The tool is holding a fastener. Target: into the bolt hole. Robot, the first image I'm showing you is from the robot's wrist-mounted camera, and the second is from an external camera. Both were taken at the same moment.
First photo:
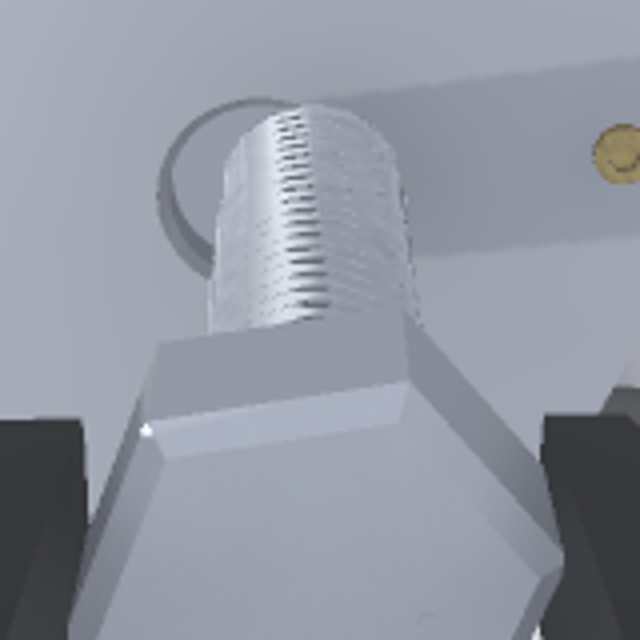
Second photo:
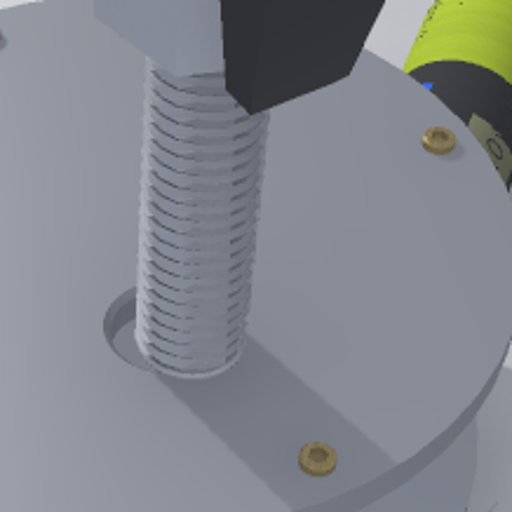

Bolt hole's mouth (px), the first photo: [261, 198]
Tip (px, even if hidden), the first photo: [313, 187]
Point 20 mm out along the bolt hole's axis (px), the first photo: [257, 265]
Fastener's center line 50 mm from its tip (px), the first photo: [314, 380]
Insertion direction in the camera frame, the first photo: [-0.04, -0.40, 0.92]
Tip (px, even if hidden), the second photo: [190, 342]
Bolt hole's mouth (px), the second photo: [166, 326]
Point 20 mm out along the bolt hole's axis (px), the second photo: [171, 245]
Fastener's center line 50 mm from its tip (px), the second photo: [205, 124]
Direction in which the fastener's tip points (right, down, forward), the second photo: [0.01, 0.65, 0.76]
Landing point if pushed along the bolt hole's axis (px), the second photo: [190, 343]
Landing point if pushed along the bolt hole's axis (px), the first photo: [313, 186]
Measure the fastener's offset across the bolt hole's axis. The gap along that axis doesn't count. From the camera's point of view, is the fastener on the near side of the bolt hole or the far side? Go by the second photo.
The near side.
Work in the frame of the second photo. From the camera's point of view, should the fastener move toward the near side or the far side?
Toward the far side.
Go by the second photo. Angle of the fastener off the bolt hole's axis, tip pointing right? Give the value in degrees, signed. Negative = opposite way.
0
